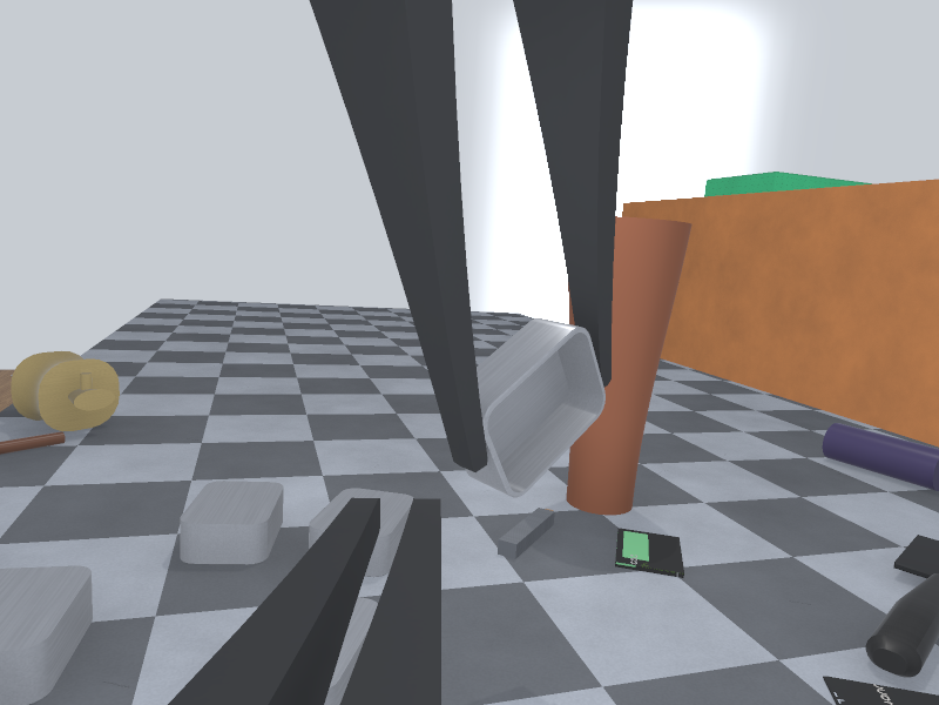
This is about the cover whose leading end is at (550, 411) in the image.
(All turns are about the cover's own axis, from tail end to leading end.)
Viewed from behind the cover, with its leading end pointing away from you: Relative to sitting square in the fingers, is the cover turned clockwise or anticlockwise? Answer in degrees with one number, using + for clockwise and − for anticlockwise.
14
